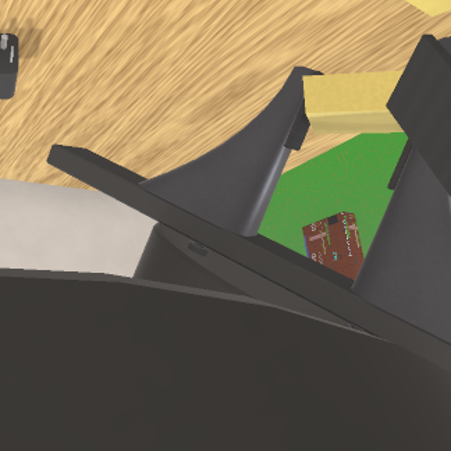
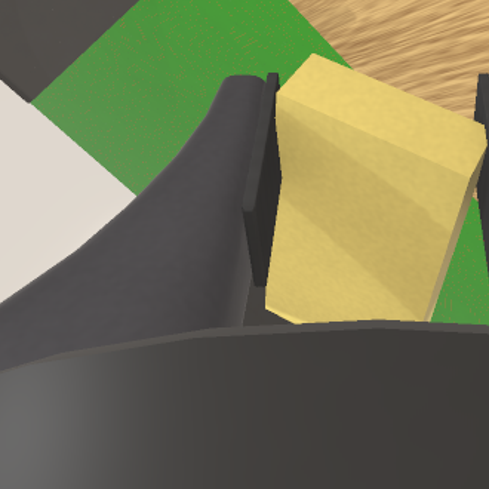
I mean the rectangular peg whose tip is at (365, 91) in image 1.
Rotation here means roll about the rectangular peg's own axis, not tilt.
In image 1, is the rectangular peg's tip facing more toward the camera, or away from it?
Toward
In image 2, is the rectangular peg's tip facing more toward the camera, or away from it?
Away
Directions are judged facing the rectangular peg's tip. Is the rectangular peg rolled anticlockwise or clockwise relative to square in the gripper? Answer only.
Anticlockwise
